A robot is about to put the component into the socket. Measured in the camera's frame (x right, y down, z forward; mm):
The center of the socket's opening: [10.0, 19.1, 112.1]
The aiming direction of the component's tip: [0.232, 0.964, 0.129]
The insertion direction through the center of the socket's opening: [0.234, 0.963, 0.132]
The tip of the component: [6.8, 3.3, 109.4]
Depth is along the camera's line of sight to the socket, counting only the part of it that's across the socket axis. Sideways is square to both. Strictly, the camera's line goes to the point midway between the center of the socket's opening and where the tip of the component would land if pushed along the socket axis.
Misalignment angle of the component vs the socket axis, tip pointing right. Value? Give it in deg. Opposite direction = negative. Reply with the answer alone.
0

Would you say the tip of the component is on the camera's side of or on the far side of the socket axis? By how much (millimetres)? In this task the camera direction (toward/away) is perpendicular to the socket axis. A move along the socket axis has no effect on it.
camera's side, 1 mm

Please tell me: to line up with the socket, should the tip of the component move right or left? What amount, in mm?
left, 1 mm

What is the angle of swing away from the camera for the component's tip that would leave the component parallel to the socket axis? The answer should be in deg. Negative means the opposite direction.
0
